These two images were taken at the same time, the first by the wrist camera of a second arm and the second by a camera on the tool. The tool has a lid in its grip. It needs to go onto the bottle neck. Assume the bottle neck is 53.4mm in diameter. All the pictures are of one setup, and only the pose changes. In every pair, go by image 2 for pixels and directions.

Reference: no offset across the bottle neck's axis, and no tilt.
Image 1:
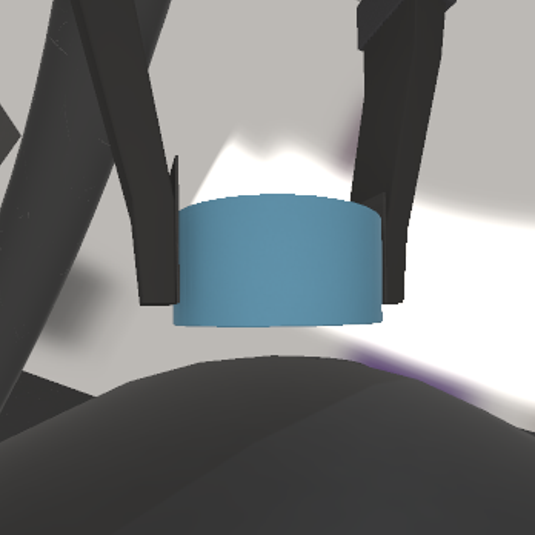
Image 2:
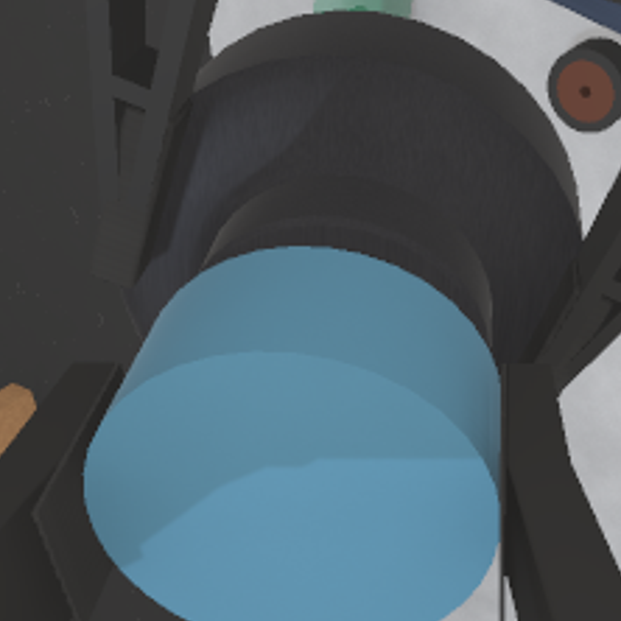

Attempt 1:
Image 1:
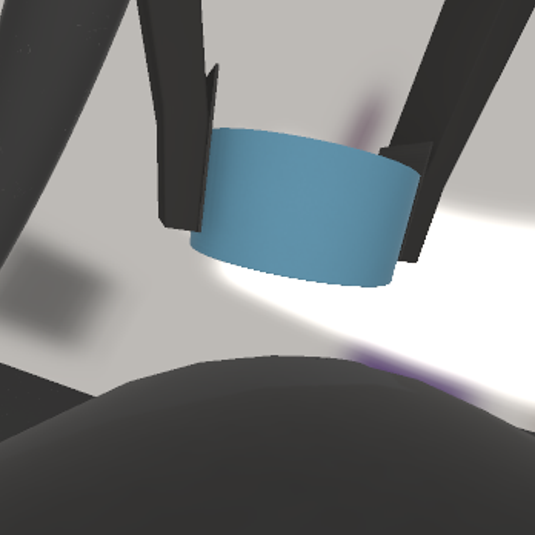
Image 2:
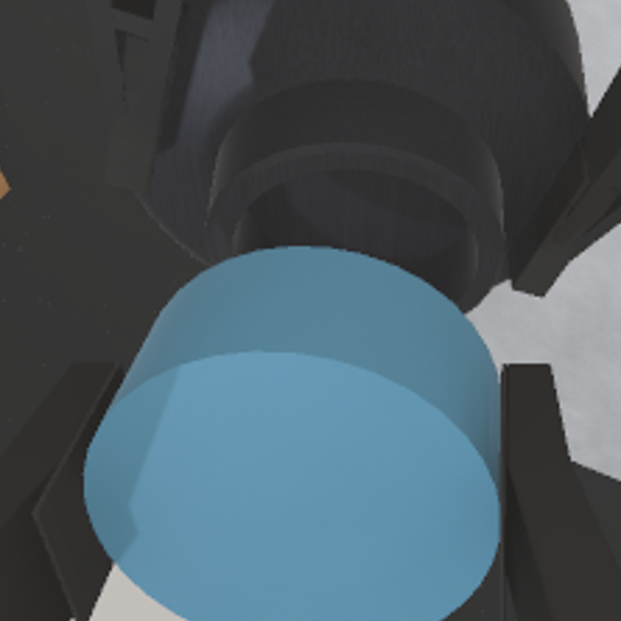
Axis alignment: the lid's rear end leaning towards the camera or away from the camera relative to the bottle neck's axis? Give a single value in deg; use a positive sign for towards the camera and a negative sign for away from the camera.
19.0
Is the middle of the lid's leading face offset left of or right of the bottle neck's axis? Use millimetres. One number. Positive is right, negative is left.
-4
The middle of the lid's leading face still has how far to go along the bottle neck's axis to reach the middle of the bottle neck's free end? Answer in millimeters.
31 mm
